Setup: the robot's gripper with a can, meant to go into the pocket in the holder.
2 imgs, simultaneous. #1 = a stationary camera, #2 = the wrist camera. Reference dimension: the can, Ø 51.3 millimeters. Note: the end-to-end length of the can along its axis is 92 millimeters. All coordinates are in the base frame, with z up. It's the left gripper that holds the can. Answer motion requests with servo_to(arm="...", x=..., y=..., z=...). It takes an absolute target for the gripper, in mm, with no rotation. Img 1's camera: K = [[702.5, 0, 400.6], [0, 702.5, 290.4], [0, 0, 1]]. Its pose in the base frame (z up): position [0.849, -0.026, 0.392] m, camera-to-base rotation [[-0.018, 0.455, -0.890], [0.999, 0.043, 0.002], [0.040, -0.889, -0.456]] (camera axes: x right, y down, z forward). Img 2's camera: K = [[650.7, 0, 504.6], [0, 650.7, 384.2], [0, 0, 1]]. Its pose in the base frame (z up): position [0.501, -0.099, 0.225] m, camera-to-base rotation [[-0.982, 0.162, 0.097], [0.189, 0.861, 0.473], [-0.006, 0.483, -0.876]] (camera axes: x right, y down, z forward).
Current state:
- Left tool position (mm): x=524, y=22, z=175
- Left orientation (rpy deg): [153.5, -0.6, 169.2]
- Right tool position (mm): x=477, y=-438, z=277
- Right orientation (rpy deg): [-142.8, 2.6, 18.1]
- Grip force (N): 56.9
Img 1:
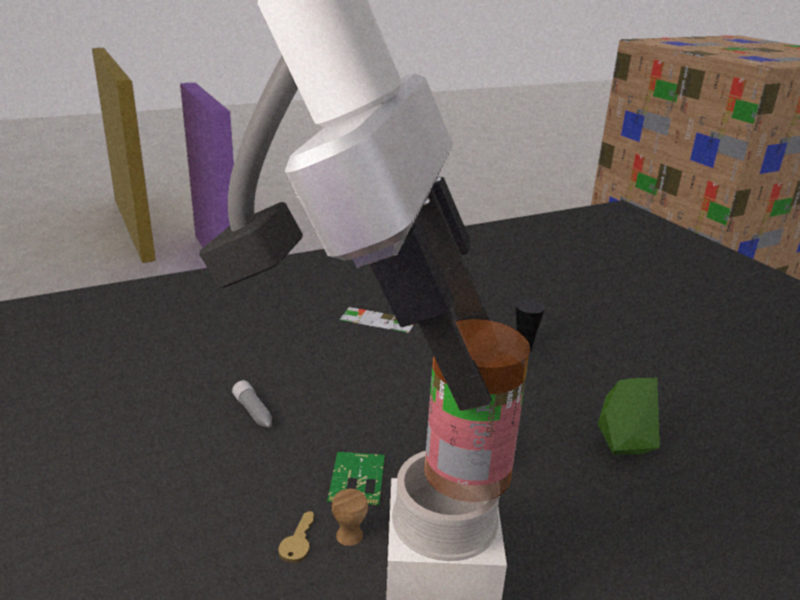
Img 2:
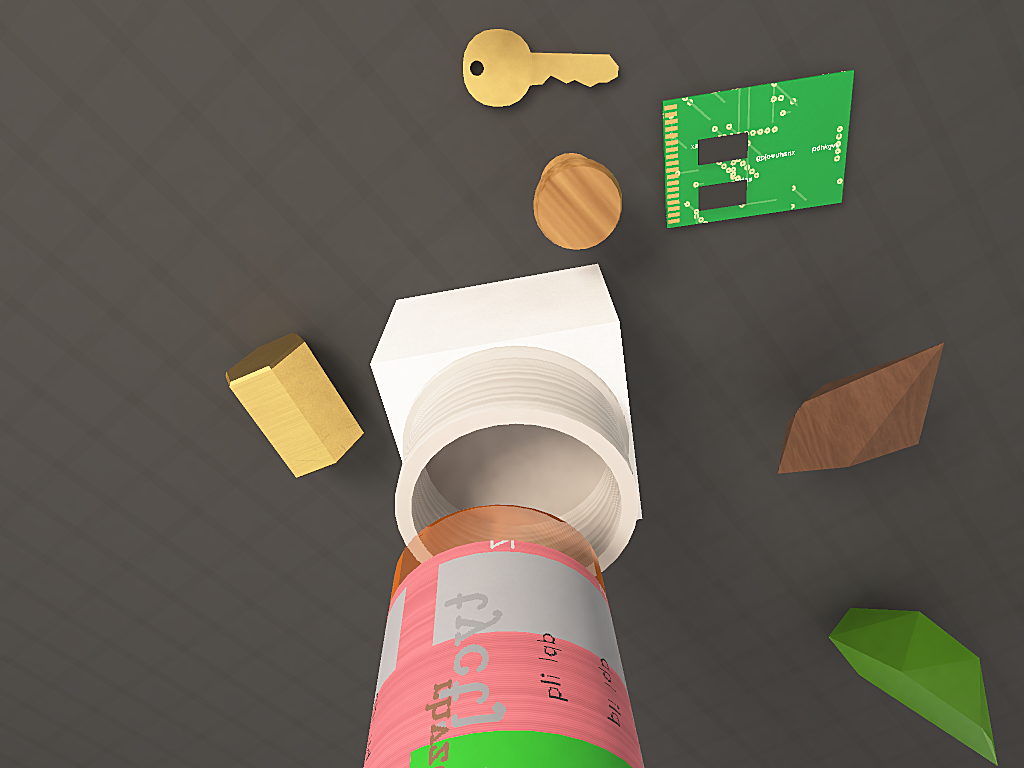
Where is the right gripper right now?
x=477, y=-438, z=277

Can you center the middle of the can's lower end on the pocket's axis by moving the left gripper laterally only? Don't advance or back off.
servo_to(arm="left", x=517, y=12, z=175)
